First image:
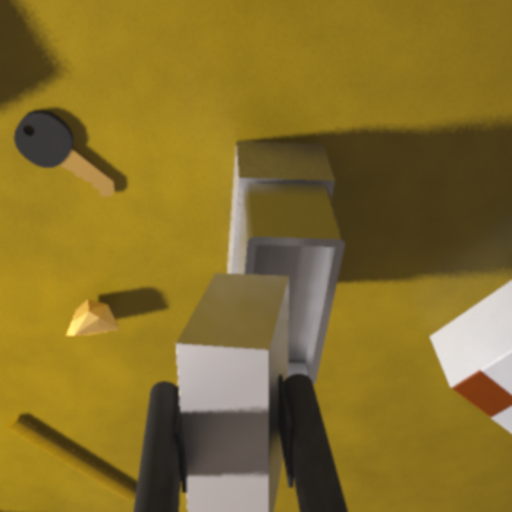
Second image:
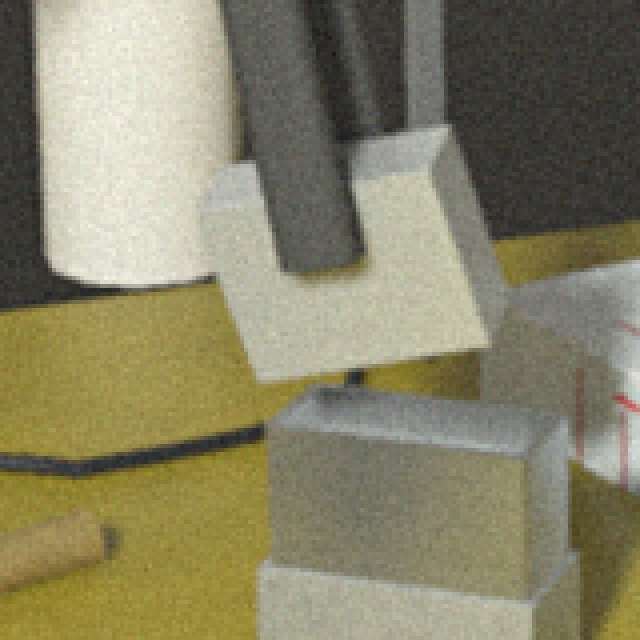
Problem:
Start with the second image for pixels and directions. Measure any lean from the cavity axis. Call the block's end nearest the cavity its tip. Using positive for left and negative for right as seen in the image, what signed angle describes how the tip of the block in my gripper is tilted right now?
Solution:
-17°
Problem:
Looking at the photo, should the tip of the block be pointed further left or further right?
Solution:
It should be pointed further left.
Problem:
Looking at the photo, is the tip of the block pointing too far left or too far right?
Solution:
It's pointing too far right.
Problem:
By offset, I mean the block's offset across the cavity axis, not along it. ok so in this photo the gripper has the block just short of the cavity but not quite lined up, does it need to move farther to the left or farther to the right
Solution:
farther to the right
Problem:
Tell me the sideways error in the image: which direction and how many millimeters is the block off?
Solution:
Left, 6.8 mm
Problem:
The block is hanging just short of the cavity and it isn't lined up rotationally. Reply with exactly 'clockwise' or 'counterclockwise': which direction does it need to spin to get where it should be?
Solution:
clockwise
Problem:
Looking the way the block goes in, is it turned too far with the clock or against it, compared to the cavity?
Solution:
Against it
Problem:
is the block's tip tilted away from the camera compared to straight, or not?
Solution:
yes
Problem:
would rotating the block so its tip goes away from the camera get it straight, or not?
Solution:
no
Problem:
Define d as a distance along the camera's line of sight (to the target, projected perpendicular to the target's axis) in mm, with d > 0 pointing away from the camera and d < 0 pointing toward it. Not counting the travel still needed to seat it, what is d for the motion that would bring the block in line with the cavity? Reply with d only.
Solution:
9.6
